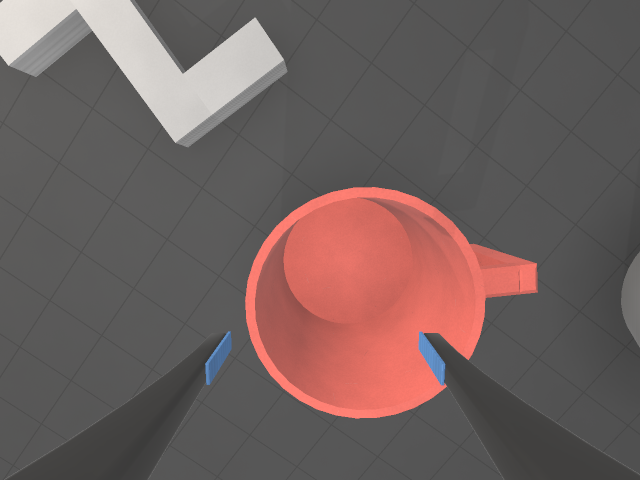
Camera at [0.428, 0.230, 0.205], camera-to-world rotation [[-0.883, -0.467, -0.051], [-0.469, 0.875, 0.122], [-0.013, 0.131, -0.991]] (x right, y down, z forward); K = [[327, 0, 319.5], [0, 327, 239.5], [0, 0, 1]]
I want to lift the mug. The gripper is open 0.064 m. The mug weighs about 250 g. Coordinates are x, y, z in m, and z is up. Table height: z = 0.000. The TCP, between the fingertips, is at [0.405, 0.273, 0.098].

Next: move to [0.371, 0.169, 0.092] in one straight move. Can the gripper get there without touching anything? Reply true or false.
true
